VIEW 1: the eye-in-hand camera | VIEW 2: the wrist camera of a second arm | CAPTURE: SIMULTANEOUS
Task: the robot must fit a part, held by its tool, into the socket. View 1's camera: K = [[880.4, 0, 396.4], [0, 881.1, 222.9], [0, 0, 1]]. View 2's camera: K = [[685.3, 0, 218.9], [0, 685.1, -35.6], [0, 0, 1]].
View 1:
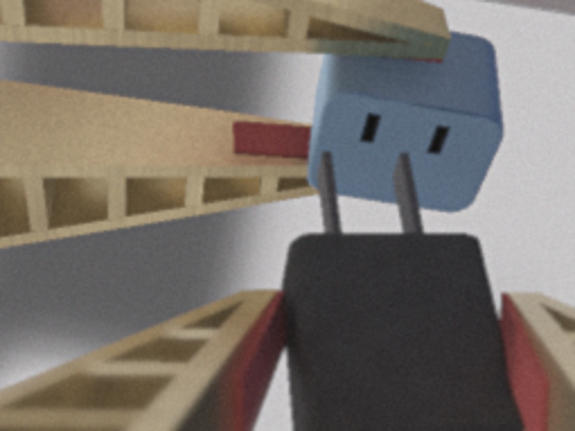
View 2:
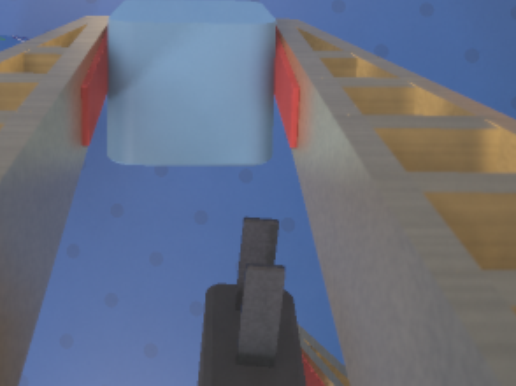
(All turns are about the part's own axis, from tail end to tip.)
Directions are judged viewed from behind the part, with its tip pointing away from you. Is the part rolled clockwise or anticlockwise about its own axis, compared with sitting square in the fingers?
clockwise
